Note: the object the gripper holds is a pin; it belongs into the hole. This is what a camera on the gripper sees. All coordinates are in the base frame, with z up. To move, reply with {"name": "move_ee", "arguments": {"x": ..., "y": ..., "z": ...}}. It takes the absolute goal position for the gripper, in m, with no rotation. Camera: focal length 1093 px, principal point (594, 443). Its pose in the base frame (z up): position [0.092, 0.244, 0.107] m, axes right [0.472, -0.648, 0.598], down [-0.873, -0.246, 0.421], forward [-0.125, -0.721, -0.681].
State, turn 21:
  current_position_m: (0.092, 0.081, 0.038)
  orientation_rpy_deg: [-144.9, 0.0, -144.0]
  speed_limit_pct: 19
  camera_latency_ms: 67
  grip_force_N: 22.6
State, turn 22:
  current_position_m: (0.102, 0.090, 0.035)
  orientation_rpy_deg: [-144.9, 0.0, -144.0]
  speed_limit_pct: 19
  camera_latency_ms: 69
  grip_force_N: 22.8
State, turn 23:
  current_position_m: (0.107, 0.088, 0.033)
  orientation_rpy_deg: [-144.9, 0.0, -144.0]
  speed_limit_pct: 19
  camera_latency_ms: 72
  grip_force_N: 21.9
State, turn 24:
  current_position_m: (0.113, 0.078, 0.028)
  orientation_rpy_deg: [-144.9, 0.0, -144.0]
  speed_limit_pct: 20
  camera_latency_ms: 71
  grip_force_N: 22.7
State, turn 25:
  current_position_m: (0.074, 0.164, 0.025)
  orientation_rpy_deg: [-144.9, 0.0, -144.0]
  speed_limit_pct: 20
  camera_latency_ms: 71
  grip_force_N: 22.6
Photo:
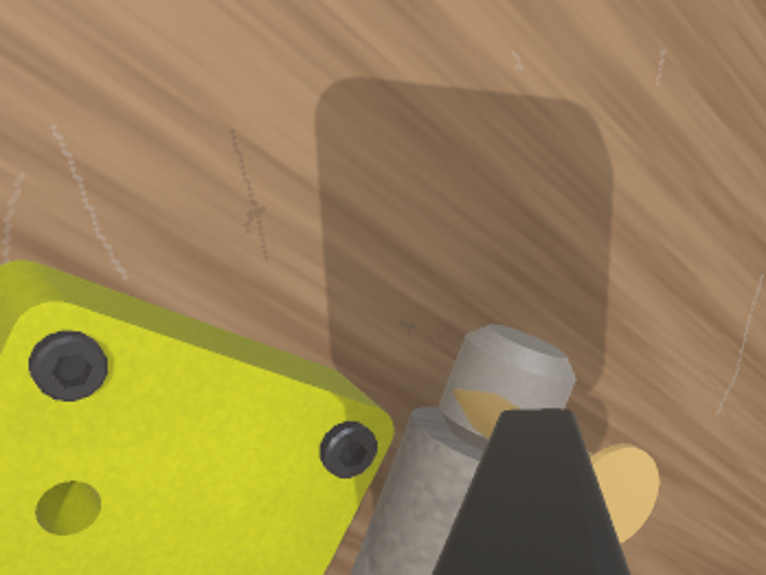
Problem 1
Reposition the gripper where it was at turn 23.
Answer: {"name": "move_ee", "arguments": {"x": 0.107, "y": 0.088, "z": 0.033}}
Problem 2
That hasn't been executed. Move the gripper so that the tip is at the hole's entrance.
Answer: {"name": "move_ee", "arguments": {"x": 0.049, "y": 0.199, "z": 0.024}}
